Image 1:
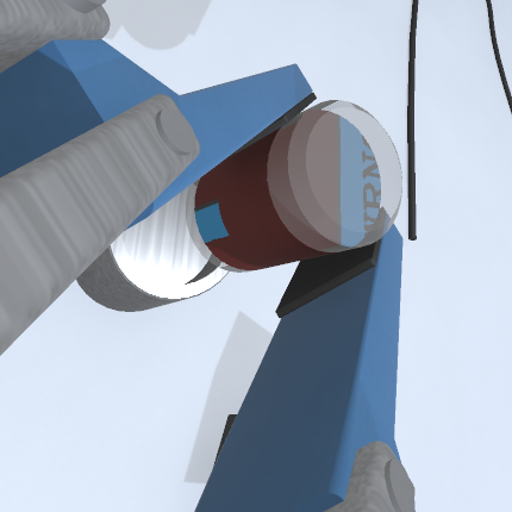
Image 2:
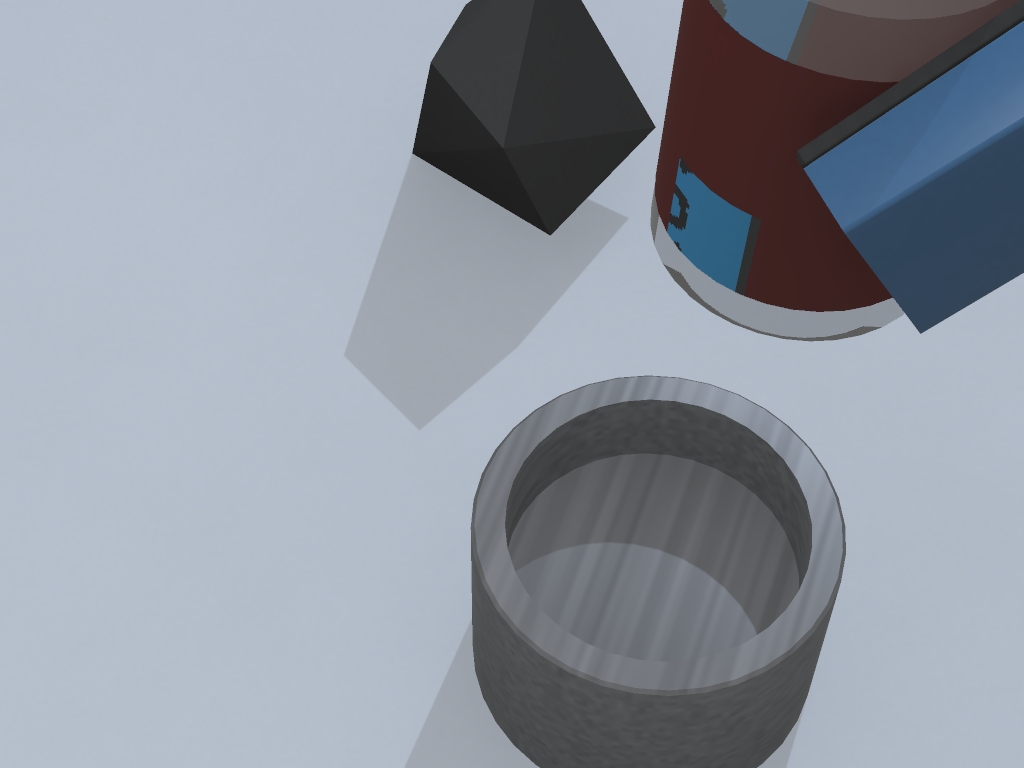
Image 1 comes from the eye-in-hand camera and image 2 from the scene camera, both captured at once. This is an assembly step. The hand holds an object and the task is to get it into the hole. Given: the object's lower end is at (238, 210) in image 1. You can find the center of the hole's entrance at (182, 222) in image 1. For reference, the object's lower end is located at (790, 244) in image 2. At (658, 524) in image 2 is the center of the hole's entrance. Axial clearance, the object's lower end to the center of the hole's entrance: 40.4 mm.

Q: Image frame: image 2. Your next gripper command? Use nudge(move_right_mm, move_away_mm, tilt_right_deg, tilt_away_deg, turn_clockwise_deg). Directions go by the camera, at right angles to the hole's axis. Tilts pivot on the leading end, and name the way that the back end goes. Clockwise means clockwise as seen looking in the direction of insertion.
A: nudge(-8.0, -5.6, -2, -2, 0)
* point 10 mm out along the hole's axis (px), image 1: (200, 213)
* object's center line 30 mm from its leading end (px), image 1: (324, 179)
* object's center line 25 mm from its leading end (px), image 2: (843, 29)
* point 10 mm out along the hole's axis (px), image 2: (665, 471)
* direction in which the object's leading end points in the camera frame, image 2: [-0.05, 0.61, 0.79]
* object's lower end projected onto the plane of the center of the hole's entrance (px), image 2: (741, 492)
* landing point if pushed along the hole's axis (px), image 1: (153, 245)
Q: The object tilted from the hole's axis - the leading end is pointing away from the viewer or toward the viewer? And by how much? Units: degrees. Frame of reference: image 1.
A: away, 2.7 degrees
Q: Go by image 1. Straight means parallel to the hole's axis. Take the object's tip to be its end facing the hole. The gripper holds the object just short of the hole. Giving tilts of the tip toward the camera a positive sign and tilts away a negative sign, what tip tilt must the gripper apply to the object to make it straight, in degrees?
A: +2.7°
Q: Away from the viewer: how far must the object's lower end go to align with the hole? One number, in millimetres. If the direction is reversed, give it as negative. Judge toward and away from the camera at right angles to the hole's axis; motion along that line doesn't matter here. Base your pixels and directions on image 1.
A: 9.4
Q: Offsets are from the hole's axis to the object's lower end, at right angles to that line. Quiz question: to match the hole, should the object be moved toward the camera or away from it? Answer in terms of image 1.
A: Away from it
